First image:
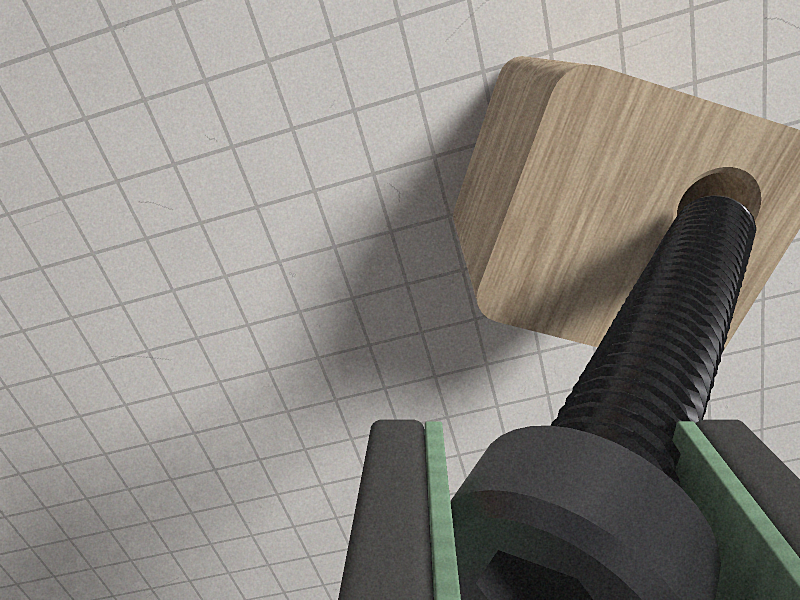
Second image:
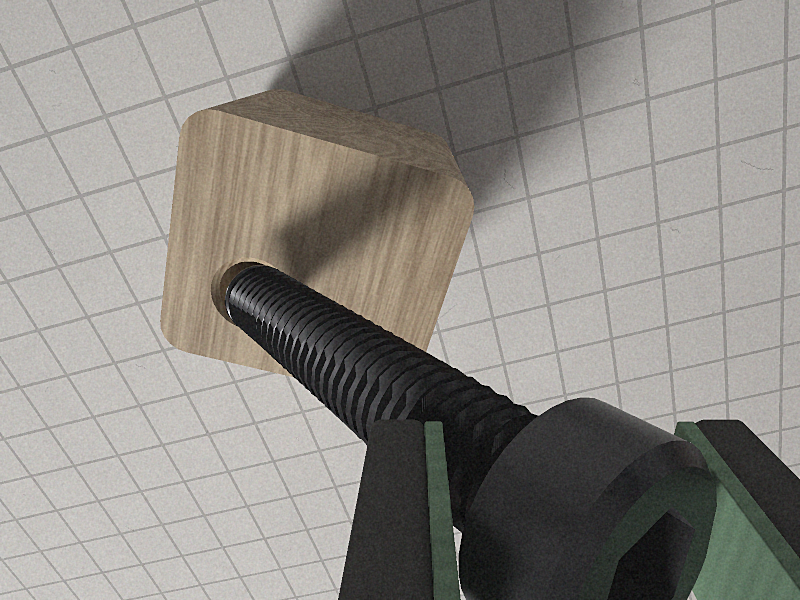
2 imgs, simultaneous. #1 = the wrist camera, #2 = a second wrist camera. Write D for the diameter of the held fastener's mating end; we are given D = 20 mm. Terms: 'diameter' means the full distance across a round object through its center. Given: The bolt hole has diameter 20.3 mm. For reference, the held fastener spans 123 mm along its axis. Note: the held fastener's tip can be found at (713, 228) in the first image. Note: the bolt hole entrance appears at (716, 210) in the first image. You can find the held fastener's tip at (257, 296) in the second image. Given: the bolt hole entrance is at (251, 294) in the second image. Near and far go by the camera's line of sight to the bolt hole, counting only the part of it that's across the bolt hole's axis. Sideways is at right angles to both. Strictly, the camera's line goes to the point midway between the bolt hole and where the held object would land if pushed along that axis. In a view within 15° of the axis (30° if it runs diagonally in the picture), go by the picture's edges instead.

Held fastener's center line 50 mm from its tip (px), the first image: (676, 314)
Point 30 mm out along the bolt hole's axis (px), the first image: (784, 246)
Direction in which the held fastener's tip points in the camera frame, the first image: [0.56, -0.44, 0.70]
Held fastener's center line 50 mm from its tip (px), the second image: (338, 355)
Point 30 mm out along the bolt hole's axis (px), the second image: (221, 343)
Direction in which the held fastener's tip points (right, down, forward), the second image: [-0.56, -0.25, 0.79]
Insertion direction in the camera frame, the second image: [0.00, -0.42, 0.91]
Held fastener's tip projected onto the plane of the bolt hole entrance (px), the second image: (264, 286)
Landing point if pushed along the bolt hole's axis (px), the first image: (699, 220)

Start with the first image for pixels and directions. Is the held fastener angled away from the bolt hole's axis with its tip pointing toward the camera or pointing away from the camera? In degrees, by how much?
Away, 29 degrees

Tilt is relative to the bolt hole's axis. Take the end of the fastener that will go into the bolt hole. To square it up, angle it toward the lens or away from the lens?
Toward the lens

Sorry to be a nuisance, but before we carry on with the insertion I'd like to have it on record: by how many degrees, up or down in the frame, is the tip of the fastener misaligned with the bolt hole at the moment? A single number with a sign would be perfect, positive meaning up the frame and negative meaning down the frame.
+20°

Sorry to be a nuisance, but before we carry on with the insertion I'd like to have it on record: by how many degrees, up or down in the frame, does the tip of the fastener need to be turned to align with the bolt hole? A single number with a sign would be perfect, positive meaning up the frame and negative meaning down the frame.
-20°

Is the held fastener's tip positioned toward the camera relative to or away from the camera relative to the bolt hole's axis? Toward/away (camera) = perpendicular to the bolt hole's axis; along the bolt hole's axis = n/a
Toward

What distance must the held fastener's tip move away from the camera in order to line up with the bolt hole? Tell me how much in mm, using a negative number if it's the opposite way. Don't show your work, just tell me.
2.5

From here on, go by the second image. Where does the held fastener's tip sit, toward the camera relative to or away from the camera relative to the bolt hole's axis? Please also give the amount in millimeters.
Toward, 4.8 mm

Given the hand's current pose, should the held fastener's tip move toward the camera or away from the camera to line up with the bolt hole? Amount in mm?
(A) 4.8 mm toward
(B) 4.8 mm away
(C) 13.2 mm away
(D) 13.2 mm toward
B
